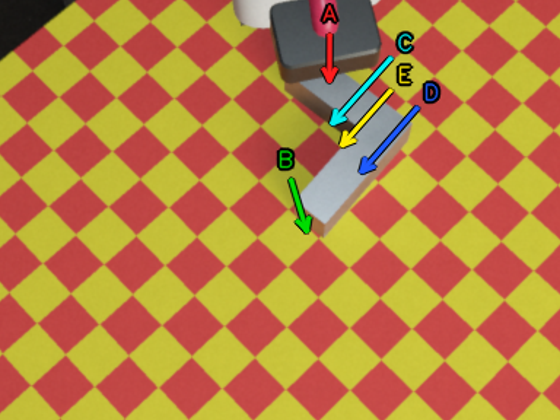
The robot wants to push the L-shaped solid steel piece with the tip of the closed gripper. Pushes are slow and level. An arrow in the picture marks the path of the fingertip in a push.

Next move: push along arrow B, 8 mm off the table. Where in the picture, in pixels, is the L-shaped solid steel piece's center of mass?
(344, 138)

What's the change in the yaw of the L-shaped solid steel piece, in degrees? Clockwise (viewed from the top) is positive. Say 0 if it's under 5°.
-14
